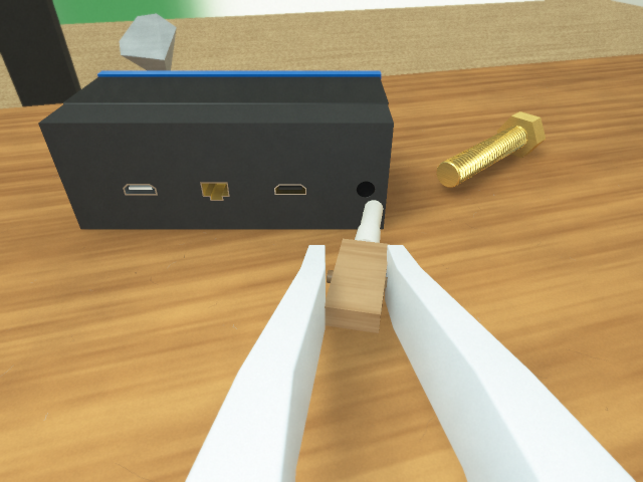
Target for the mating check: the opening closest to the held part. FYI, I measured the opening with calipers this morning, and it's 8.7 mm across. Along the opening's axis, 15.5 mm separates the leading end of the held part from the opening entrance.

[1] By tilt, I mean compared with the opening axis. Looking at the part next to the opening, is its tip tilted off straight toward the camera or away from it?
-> Its tip is tilted off away from the camera.
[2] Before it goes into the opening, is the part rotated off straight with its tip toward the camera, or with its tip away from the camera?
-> It's rotated with its tip away from the camera.
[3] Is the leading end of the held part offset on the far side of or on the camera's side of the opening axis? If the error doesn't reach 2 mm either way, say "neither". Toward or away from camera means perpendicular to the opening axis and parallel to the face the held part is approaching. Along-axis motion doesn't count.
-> neither
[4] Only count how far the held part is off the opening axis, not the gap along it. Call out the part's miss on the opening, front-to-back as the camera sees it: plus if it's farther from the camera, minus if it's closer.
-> +1 mm
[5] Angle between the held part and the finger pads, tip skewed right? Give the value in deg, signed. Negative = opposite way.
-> 11
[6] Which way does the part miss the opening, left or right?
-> right
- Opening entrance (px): (365, 189)
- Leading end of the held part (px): (373, 207)
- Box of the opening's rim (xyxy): [356, 181, 374, 197]
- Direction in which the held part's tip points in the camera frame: [0.19, -0.58, 0.79]
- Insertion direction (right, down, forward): [0.00, -0.60, 0.80]
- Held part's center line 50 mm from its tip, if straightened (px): (386, 281)
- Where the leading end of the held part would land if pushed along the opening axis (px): (371, 190)
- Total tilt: 11°
